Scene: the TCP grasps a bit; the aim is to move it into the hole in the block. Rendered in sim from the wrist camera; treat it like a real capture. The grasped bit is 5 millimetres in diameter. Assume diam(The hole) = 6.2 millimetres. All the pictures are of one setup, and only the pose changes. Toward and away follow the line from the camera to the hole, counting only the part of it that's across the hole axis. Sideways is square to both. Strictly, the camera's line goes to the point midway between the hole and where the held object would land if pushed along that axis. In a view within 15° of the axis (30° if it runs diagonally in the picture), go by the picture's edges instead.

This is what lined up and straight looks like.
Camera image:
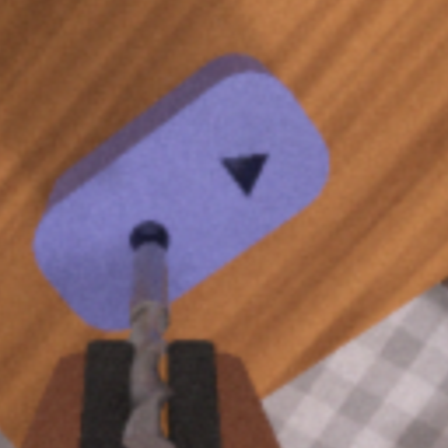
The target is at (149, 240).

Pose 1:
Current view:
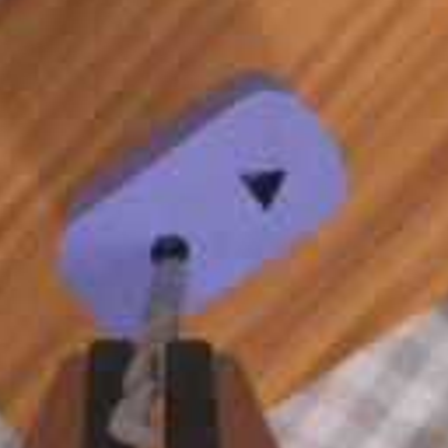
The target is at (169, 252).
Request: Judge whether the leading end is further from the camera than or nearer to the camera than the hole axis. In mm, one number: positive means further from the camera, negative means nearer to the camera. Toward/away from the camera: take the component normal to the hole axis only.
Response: -1
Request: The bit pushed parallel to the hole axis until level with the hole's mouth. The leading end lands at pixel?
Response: (169, 249)
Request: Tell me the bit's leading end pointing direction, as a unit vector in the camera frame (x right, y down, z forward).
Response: [0.08, -0.28, 0.96]

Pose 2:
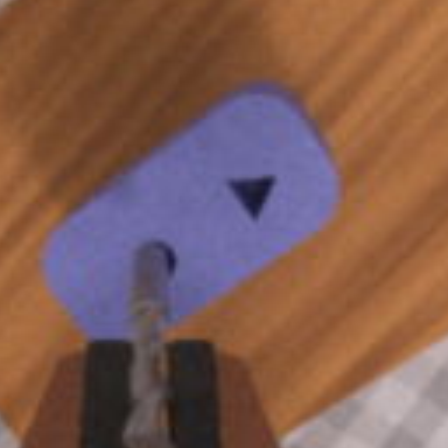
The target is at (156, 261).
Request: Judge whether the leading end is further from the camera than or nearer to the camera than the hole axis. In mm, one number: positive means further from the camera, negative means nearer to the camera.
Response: -2
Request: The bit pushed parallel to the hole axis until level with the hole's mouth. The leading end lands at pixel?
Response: (156, 245)
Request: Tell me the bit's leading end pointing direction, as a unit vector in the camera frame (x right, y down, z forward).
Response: [0.00, -0.34, 0.94]

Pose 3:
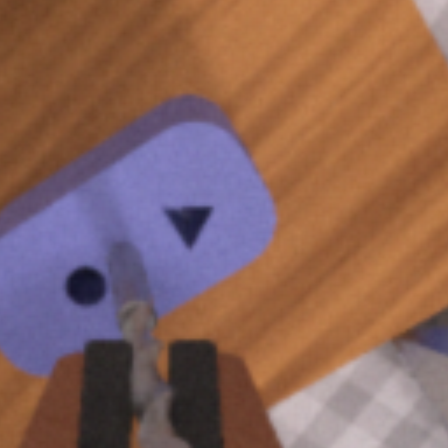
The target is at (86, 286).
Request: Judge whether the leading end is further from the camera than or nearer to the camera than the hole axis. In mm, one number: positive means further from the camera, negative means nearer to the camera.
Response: -6
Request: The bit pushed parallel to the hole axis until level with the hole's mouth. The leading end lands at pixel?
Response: (124, 254)
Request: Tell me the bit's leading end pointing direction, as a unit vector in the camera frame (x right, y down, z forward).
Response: [-0.09, -0.35, 0.93]

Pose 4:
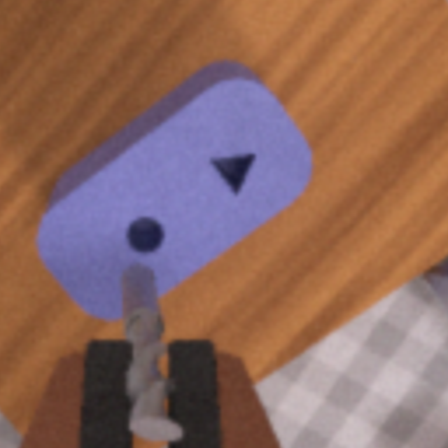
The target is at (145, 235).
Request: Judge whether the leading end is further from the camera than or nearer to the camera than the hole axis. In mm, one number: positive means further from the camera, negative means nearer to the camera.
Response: +1
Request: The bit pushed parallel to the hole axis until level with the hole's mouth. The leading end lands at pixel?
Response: (139, 240)
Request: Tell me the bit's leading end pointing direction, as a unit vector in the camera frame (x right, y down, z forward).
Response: [-0.04, -0.27, 0.96]
